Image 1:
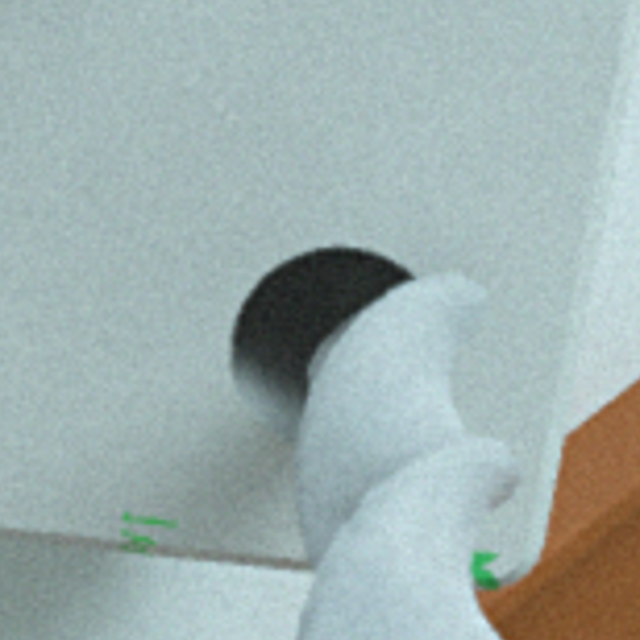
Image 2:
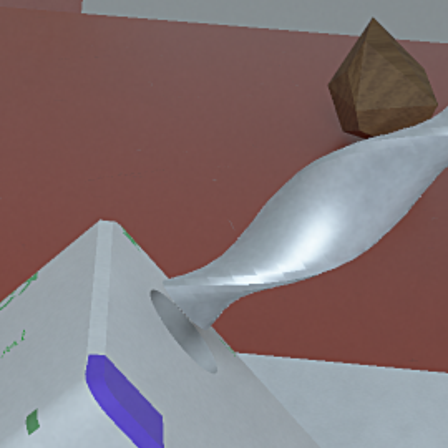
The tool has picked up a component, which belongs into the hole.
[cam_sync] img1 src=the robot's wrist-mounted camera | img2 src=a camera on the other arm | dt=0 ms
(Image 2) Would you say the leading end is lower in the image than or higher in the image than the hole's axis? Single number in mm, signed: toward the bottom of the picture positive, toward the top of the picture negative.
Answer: -2
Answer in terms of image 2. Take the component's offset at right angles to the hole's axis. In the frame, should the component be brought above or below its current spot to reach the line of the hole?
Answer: Below
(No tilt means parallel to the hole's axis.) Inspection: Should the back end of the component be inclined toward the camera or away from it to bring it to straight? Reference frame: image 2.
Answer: The back end should be inclined 2° toward the camera.
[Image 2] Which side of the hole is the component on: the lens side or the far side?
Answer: the lens side
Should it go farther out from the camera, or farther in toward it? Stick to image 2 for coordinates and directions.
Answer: Farther out from the camera, 3 mm.
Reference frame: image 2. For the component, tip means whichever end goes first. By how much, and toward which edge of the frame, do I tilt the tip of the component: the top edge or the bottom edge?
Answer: 5° toward the bottom edge
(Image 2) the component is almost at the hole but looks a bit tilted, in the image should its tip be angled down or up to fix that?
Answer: its tip should be angled down.
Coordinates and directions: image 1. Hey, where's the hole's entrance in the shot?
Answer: [337, 350]
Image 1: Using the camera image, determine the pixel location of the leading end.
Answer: [398, 339]
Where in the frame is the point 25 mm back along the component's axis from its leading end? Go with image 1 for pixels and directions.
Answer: [407, 470]
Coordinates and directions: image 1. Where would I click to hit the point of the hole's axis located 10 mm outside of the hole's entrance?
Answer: [353, 401]
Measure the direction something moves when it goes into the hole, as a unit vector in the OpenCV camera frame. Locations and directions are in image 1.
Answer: [-0.09, -0.45, 0.89]
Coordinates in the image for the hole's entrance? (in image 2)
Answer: [184, 331]
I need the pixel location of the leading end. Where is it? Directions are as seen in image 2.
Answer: [185, 305]
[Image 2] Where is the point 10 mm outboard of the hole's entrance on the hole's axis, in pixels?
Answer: [245, 283]
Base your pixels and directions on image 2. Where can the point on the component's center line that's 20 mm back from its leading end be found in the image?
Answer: [323, 216]
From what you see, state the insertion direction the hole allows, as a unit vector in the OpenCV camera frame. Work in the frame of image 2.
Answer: [-0.75, 0.59, 0.30]
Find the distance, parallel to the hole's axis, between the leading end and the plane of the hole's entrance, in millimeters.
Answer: 3 mm
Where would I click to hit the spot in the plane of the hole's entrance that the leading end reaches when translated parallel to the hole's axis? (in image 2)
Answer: [168, 319]
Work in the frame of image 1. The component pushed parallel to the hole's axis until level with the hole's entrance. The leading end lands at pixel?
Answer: [392, 325]
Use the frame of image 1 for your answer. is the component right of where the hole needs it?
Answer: yes
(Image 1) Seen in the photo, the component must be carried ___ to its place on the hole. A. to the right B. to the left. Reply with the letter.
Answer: B
